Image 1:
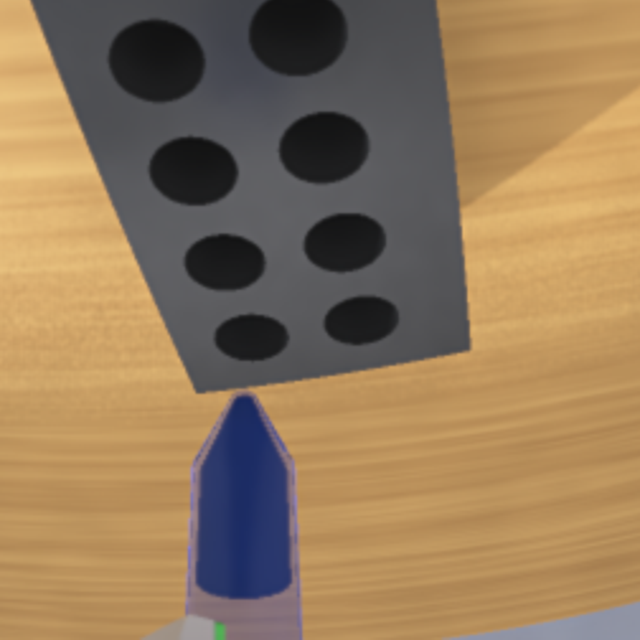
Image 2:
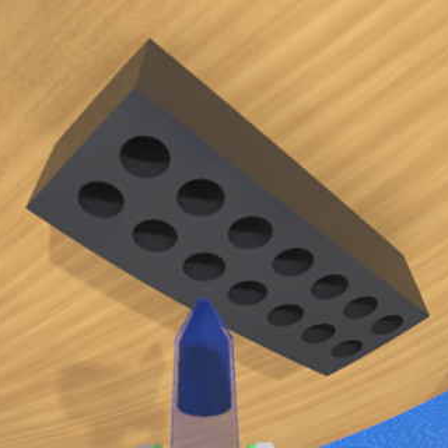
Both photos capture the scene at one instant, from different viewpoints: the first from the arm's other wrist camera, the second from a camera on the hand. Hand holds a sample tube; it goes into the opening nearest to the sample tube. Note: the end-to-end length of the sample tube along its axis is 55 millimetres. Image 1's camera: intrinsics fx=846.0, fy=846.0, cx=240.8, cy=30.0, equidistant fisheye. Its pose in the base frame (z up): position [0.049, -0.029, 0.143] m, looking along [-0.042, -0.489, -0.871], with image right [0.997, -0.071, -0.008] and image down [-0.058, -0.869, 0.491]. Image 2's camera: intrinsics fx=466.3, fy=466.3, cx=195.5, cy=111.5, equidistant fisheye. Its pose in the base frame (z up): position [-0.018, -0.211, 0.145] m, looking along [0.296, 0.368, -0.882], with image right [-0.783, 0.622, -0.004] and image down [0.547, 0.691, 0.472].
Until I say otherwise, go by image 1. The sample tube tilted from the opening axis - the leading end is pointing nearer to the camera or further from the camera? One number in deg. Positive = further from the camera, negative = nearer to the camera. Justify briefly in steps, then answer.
Leading end at (243, 396)
30 mm back along its center line: (243, 577)
If it were straight, that would be at (242, 578)
The difference has a component of 0.9 px nearer to the camera
At about 2.96 px/mm, that's 0.9 / 2.96 = 0.3 mm
Its rear end leans asin(0.3 / 30) = 1° that way, so its leading end points further from the camera
=> 1
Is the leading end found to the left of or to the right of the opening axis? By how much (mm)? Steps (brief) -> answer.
Leading end at (243, 396), opening at (225, 263)
Gap along the axis ≈ 34.7 mm
Pushed straight in, it lands at (244, 239)
Its miss has a component of 19.4 px to the right
Scale that way ≈ 5.55 px/mm
Offset = 19.4 / 5.55 = 3.5 mm
=> 3.5 mm right
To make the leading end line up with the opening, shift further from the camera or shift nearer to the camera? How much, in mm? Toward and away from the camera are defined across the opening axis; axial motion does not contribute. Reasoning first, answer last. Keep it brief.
Image 1: leading end at (243, 396), opening at (225, 263)
Image 2: leading end at (203, 301), opening at (200, 198)
Let g be the gap along the axis, d the offset away from image 1's camera, and s the offset to the right in image 1
s ≈ 3.5 mm
In image 1 it looks 20.1 mm out along the axis: 0.71 g + 0.7 d - 0.01 s = 20.1
In image 2 it looks 27.4 mm out along the axis: 0.63 g - 0.66 d + 0.42 s = 27.4
Solving: g = 34.6 mm, d = -6.3 mm
=> 6.3 mm further
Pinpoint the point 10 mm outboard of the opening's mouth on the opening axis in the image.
(223, 303)
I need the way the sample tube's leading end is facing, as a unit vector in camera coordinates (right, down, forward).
[0.00, -0.48, 0.88]
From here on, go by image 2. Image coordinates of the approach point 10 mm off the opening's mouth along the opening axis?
(200, 219)
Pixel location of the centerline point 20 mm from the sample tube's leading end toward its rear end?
(204, 366)
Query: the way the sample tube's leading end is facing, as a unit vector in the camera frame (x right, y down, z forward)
[0.00, -0.48, 0.88]
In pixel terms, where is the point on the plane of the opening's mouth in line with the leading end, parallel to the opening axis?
(202, 215)
